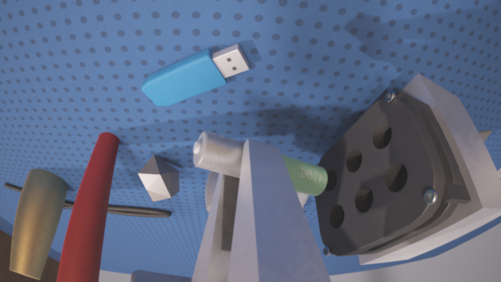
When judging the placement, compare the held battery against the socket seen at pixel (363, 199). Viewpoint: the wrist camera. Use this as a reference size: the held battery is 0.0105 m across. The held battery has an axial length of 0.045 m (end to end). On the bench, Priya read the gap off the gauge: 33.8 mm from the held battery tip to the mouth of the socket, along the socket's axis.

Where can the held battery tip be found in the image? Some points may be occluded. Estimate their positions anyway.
(317, 181)
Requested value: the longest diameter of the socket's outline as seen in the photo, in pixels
27 px
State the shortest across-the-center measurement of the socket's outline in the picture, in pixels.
18 px
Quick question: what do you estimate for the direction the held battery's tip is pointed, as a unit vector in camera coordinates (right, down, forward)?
[0.87, 0.28, 0.41]
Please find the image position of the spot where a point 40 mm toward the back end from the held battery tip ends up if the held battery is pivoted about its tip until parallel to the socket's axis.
(205, 163)
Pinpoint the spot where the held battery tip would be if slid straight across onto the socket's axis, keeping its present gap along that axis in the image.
(300, 192)
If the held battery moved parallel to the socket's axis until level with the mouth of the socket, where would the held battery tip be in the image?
(383, 190)
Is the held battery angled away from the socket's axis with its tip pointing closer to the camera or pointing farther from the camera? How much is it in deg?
Farther, 8°
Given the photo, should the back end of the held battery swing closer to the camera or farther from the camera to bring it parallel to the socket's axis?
Farther
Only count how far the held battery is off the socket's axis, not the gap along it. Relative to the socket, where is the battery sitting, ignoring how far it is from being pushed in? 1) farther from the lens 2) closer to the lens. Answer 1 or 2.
2
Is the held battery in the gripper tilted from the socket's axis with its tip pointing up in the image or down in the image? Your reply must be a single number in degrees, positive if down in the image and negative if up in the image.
5
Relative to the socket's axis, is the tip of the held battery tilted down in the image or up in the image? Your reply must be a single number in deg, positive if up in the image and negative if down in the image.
-5
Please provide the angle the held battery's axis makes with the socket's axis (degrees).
9°
